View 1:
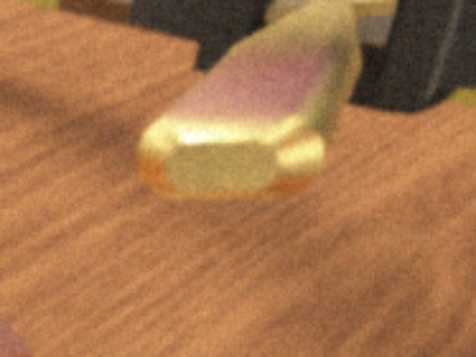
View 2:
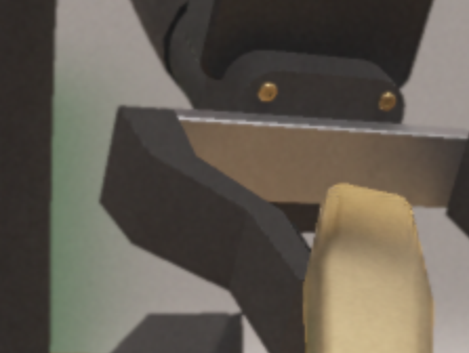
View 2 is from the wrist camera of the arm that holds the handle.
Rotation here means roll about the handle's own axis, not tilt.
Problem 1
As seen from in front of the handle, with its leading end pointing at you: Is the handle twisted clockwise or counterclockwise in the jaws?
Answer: counterclockwise
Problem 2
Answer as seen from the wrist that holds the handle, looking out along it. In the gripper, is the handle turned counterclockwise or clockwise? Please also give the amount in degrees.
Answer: 13.2° clockwise
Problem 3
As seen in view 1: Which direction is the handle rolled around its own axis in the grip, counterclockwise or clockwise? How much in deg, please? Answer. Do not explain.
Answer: 13.2° counterclockwise
